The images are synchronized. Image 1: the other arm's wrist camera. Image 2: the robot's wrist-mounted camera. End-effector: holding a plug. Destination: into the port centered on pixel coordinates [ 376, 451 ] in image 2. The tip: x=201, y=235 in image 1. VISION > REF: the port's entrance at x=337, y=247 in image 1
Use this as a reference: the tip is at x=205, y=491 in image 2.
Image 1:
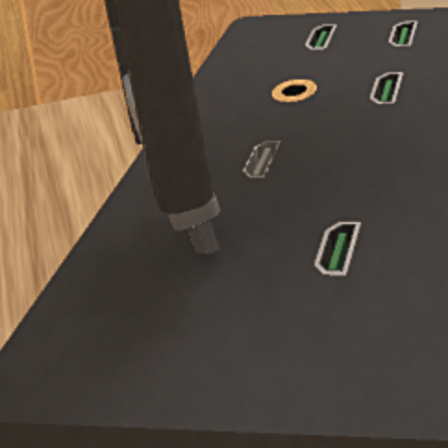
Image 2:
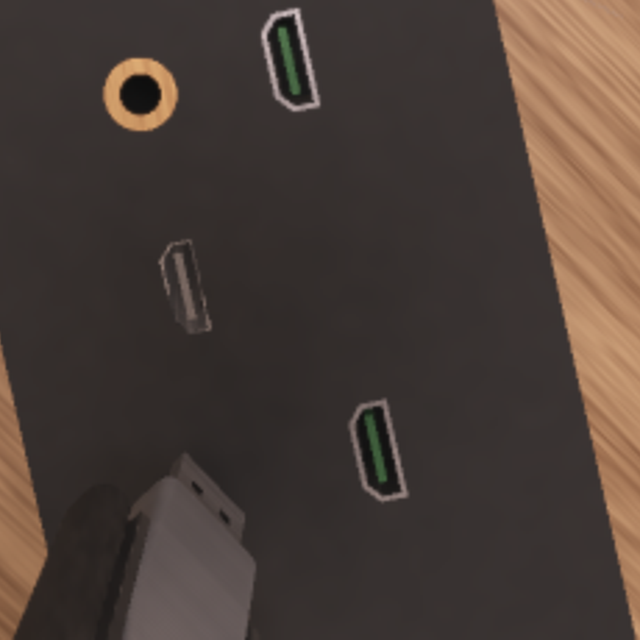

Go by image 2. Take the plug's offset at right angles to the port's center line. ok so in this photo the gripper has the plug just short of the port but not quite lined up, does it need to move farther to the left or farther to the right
farther to the right
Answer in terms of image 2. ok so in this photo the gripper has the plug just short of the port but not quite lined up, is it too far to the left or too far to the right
too far to the left
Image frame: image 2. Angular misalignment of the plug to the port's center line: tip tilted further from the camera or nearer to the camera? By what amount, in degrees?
Nearer, 4 degrees
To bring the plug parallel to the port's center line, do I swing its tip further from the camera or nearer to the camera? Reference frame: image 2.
Further
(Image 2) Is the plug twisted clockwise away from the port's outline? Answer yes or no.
No
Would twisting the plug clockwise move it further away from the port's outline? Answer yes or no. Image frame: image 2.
No
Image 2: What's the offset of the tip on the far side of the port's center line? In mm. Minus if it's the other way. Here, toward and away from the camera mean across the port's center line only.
6
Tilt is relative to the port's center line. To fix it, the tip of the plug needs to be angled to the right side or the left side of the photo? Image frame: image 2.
It needs to be angled to the left side.
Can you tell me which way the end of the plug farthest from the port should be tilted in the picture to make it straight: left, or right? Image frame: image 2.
Right
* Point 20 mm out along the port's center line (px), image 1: x=323, y=162
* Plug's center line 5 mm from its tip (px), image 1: x=194, y=216
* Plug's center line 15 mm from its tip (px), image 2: x=185, y=568
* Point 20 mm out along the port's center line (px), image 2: x=391, y=543
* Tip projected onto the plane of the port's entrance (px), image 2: x=207, y=481
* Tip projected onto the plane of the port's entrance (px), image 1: x=204, y=244
